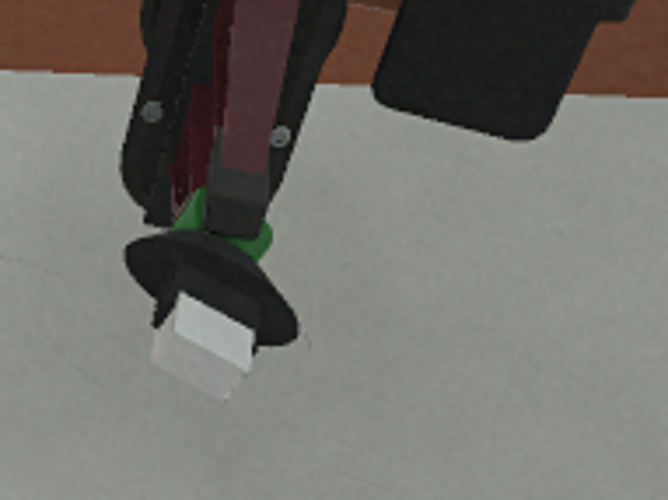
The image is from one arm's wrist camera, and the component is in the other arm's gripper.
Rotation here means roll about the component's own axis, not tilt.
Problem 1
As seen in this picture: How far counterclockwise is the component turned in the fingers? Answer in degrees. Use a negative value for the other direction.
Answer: -17

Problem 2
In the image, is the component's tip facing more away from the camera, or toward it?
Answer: toward

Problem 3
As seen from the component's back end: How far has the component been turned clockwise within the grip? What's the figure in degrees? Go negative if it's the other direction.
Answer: -17

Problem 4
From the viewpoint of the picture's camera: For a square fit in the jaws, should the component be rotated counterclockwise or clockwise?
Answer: counterclockwise
